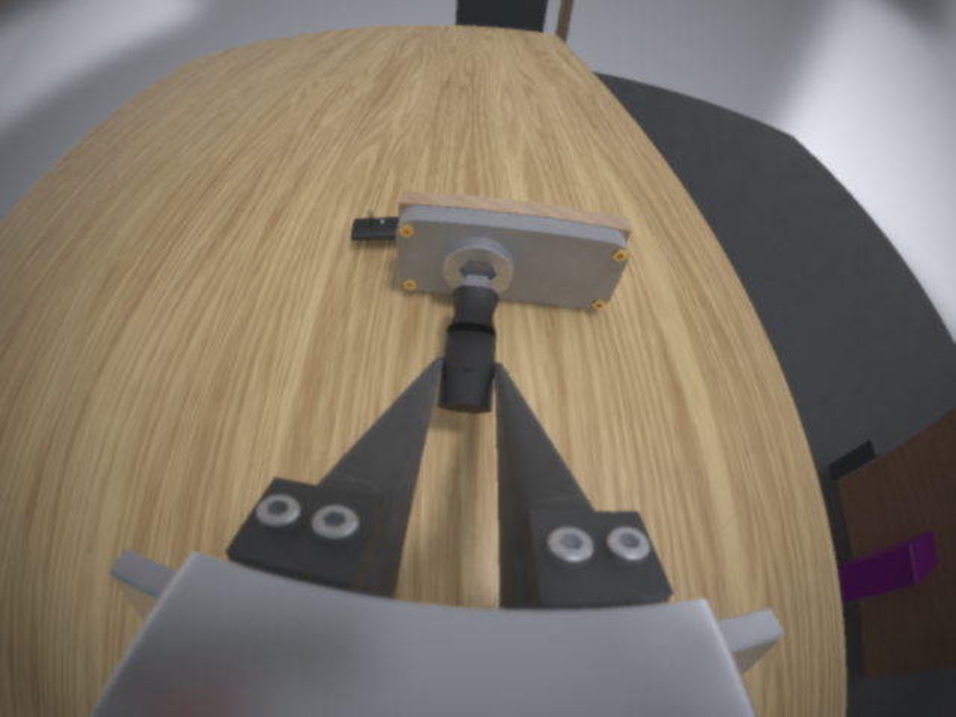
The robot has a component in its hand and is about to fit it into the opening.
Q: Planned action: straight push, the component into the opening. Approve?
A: Yes. It's lined up and straight, so push it straight in.
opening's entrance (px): (477, 274)
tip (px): (476, 286)
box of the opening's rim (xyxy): [459, 261, 495, 286]
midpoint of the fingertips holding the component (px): (468, 363)
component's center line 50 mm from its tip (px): (466, 385)
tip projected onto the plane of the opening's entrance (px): (477, 274)
